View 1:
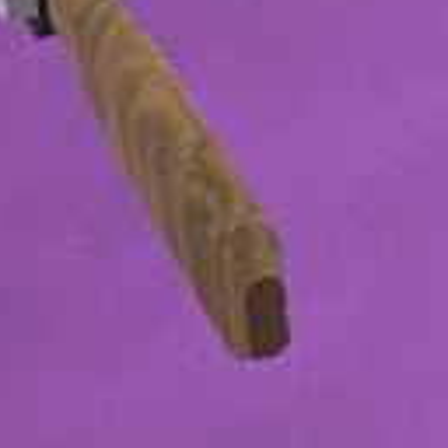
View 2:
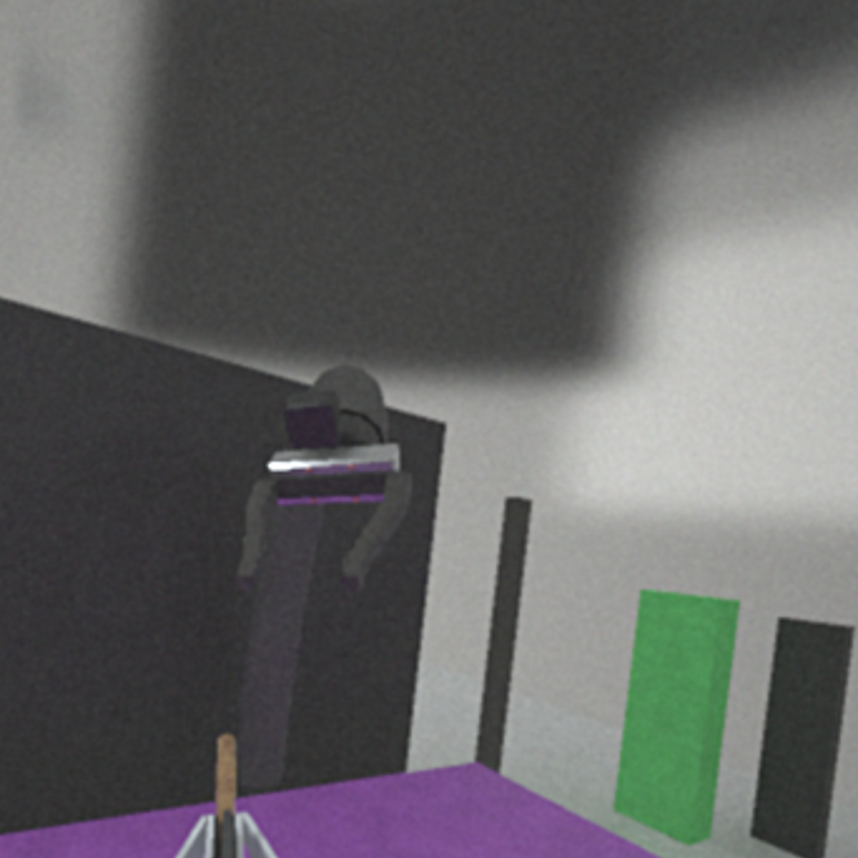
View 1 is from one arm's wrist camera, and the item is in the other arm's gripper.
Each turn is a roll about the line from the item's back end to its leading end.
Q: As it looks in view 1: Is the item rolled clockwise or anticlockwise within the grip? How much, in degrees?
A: 4° anticlockwise
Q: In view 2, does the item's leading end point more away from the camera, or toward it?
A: Away
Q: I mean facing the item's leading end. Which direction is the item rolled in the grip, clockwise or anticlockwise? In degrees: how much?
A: 4° anticlockwise
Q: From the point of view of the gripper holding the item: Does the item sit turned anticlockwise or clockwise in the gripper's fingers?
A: Clockwise
